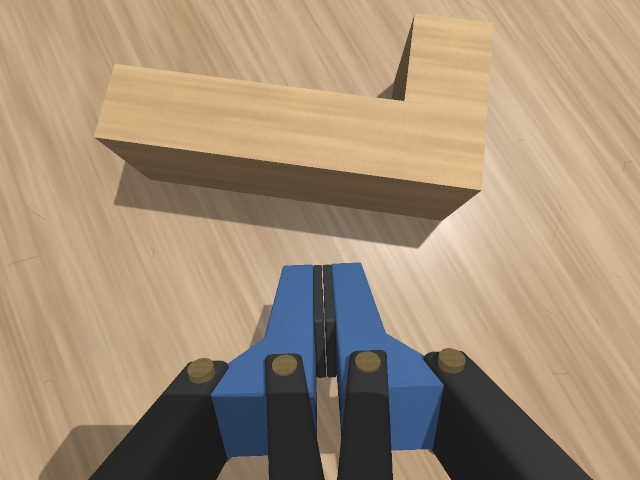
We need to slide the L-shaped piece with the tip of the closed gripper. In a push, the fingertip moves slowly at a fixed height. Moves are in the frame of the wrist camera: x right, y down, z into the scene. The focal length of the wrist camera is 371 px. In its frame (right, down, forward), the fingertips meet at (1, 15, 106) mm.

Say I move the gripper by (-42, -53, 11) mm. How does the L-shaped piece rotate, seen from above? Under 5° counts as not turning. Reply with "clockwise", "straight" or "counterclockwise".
clockwise

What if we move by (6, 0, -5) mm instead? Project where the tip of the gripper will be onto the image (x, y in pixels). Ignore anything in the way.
(343, 293)

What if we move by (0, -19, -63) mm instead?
(327, 201)

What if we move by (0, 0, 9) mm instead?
(322, 286)

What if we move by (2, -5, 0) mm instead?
(331, 274)

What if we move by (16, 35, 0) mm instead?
(380, 412)

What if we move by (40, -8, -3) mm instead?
(465, 264)
